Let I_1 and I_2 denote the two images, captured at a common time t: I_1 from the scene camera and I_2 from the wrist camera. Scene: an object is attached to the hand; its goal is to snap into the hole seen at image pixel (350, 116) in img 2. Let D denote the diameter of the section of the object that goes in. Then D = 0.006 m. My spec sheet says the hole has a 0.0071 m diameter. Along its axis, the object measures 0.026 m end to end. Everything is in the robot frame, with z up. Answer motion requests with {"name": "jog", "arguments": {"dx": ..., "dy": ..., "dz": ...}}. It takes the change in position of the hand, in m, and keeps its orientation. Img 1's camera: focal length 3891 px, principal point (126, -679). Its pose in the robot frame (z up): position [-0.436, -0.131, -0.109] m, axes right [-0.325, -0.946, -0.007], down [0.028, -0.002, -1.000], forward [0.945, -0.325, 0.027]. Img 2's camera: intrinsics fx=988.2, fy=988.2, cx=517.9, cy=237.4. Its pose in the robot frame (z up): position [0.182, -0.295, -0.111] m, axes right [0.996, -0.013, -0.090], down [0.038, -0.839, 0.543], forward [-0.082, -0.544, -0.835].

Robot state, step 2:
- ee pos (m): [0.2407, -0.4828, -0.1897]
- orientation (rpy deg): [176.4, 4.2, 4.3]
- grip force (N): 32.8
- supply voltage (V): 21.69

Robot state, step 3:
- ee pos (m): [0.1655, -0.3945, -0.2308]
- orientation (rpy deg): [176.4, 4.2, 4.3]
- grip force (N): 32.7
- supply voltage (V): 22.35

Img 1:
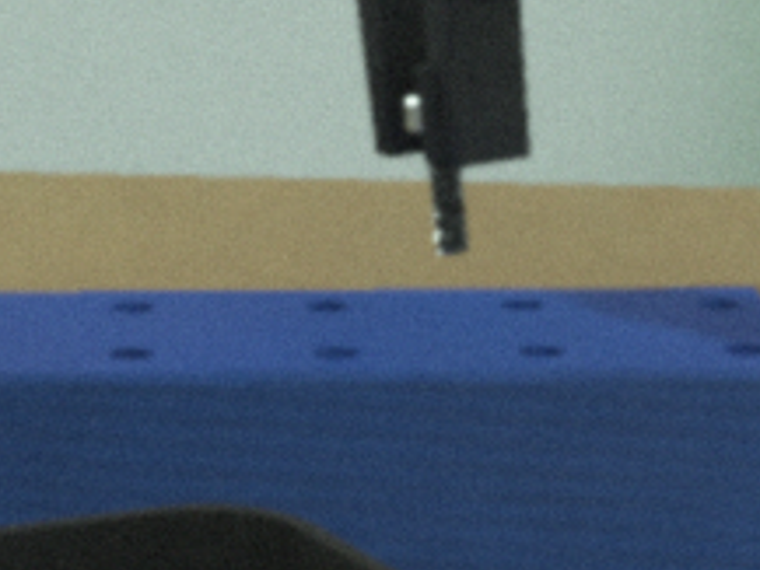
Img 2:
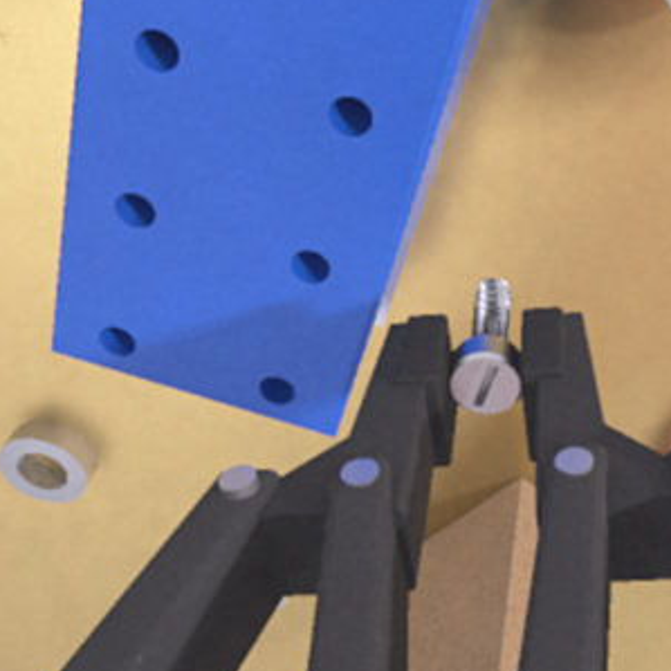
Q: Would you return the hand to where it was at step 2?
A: {"name": "jog", "arguments": {"dx": 0.0752, "dy": -0.0883, "dz": 0.0411}}

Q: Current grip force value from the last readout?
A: 32.7 N

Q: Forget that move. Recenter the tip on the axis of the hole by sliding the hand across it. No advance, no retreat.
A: {"name": "jog", "arguments": {"dx": -0.0219, "dy": 0.0314, "dz": 0.0000}}

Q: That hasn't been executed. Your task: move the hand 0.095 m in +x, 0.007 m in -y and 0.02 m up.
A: {"name": "jog", "arguments": {"dx": 0.0950, "dy": -0.0070, "dz": 0.0200}}
